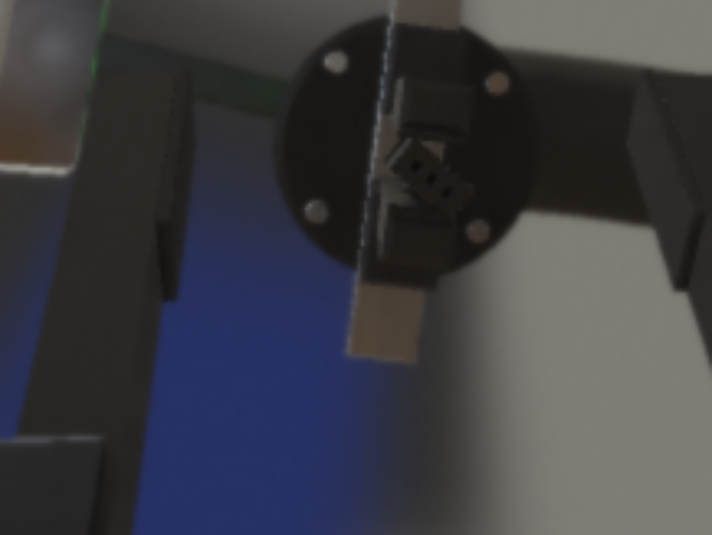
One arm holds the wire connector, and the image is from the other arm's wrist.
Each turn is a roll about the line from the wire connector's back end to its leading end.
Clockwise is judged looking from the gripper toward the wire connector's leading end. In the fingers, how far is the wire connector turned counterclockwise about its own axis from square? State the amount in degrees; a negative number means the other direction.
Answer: +32
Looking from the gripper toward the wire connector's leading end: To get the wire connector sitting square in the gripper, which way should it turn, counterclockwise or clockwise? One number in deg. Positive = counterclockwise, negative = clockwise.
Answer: -32
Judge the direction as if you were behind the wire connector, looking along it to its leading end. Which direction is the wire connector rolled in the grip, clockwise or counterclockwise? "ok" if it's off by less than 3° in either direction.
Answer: counterclockwise
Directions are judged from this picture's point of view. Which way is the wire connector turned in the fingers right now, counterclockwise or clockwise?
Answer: clockwise
